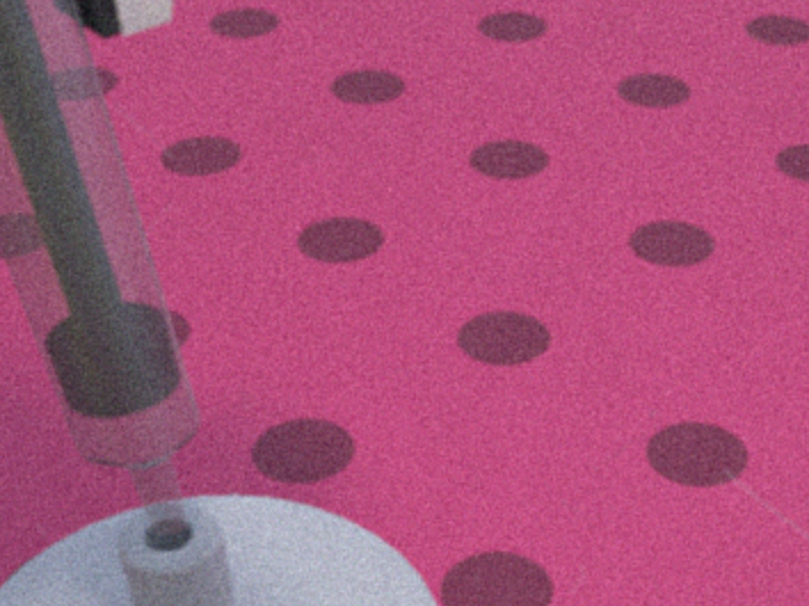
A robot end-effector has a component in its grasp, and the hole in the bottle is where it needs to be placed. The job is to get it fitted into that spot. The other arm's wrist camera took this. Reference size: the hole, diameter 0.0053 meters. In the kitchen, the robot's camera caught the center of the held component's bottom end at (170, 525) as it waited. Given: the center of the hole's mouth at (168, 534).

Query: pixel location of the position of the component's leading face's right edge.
(187, 520)
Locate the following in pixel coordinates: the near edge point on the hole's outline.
(172, 550)
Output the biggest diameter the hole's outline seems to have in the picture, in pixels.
51 px
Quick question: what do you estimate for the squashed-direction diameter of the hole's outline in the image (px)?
33 px
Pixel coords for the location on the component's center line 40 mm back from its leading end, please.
(41, 145)
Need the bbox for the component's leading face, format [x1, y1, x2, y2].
[153, 515, 187, 535]
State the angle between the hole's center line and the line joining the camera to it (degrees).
49.5°
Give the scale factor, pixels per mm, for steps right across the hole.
9.6
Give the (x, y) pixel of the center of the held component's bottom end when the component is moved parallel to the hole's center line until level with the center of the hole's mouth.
(174, 542)
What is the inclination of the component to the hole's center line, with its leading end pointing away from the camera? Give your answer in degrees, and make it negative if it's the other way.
-6.6
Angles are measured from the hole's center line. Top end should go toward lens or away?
toward
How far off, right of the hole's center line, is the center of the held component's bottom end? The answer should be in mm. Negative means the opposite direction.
0.4
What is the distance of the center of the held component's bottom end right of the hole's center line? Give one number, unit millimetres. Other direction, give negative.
0.4
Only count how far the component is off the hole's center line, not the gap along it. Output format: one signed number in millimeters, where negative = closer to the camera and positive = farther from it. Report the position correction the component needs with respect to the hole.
1.4
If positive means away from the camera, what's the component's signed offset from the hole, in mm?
-1.4 mm
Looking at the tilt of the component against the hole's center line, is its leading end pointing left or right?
right
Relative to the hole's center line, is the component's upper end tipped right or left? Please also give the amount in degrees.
left, 3.7°
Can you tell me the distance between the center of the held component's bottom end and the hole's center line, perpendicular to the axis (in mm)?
1.4 mm
